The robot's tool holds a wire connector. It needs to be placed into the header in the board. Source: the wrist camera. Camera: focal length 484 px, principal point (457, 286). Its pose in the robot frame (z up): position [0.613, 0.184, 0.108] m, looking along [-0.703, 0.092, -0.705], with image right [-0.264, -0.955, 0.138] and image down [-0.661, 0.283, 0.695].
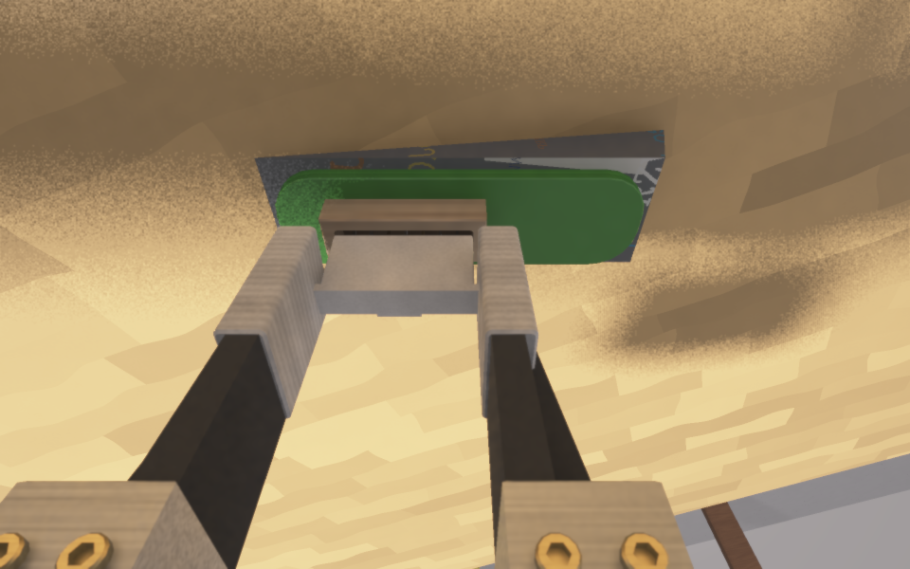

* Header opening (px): (404, 242)
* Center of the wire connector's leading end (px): (404, 245)
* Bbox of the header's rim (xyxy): [333, 230, 473, 253]
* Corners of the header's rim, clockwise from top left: (333, 230), (473, 230), (472, 253), (338, 253)
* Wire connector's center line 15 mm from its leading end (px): (398, 290)
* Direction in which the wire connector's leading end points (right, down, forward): [0.00, -0.70, 0.71]
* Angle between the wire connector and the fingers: 9°
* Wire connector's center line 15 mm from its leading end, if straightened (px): (398, 290)
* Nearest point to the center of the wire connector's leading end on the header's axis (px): (404, 245)
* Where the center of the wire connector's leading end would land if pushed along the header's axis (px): (404, 242)

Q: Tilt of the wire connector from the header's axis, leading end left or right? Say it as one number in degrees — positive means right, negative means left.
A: 0

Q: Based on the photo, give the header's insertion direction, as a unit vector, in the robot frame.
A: [-0.04, -0.13, -0.99]

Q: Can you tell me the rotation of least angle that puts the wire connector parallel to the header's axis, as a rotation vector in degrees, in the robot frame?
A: [0, 0, 0]

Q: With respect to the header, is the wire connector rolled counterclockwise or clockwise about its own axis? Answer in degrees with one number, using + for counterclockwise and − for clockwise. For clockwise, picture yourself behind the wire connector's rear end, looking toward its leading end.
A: 0

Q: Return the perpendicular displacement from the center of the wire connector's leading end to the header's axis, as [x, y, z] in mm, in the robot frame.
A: [0.0, 0.0, 0.0]

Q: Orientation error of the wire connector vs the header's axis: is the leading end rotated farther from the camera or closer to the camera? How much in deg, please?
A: 0°
